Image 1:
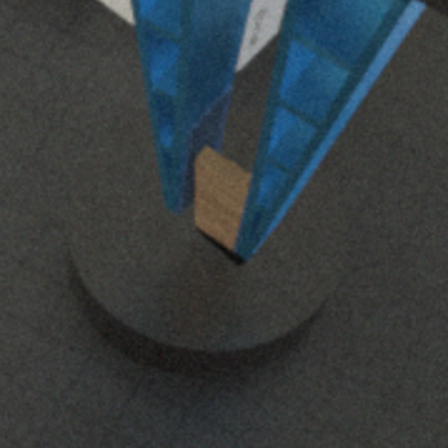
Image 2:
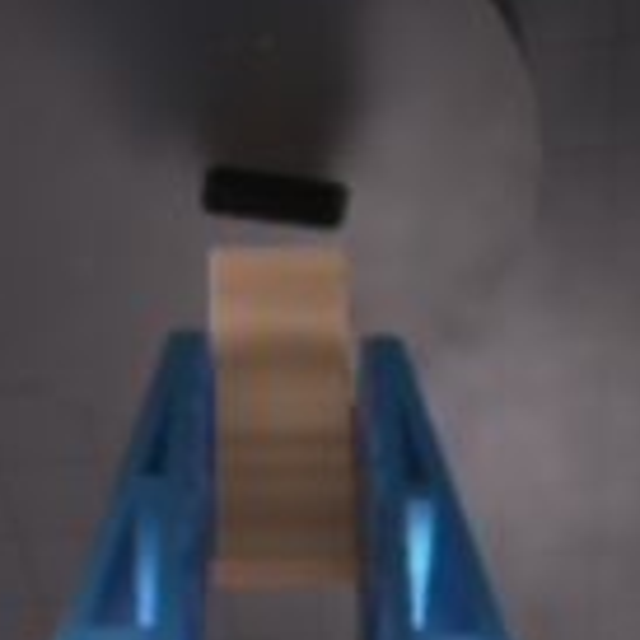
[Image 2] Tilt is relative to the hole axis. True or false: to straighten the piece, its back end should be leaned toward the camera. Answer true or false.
true
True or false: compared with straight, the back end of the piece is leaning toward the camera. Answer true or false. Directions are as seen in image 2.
false
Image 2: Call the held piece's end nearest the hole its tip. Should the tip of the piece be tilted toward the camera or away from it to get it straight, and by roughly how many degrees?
Away from the camera, 11°
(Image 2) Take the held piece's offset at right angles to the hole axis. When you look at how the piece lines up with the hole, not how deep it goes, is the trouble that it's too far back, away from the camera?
Yes
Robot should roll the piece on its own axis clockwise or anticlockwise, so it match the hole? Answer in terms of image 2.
clockwise
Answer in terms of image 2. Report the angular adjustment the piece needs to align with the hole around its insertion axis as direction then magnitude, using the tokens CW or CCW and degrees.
CW 8
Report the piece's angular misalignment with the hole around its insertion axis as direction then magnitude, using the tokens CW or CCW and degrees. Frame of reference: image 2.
CCW 8
